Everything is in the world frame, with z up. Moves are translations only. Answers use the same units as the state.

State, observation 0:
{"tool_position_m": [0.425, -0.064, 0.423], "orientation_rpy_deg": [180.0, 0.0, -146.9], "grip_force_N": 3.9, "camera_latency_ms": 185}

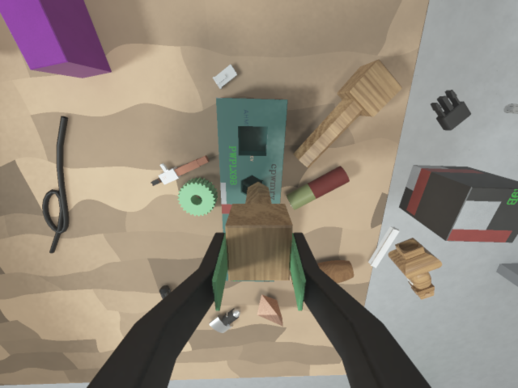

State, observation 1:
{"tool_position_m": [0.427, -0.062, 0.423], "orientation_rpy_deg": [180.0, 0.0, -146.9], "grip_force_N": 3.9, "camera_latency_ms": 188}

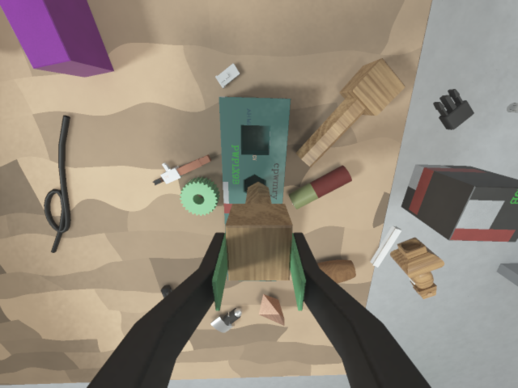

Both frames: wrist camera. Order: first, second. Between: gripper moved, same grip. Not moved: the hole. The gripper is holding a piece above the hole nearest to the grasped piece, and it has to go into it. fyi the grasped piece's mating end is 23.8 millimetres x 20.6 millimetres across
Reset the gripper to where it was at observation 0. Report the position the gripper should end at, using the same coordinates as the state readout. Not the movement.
[0.425, -0.064, 0.423]
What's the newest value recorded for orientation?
[180.0, 0.0, -146.9]
